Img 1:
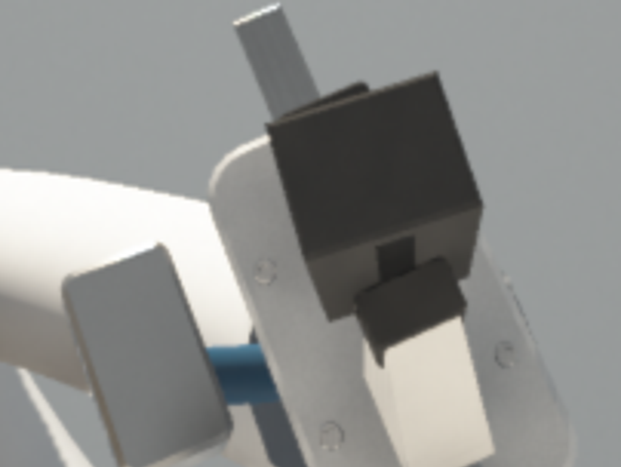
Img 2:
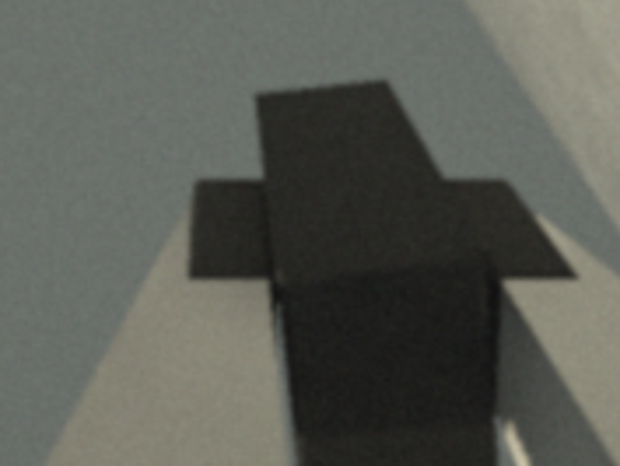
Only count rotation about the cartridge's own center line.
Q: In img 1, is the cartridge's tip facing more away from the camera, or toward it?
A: toward
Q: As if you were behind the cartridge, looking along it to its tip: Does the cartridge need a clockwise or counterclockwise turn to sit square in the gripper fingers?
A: clockwise
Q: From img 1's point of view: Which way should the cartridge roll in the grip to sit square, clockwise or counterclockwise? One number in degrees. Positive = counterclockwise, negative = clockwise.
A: 6
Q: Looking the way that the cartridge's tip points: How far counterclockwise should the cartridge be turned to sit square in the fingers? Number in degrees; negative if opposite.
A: -6
